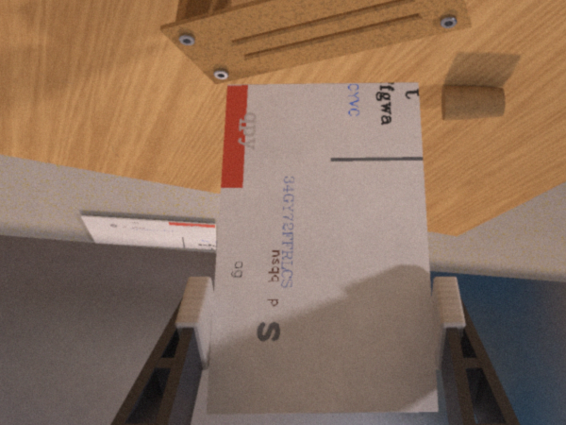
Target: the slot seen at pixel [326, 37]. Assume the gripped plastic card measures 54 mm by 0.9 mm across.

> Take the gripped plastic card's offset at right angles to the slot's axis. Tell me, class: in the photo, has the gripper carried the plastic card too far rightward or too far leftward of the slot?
It has carried it too far leftward.
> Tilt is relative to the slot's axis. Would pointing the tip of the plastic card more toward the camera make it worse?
Yes
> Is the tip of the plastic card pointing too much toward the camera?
Yes
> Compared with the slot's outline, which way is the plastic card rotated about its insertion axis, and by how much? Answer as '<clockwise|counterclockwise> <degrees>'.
clockwise 21
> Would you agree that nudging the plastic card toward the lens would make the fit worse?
No
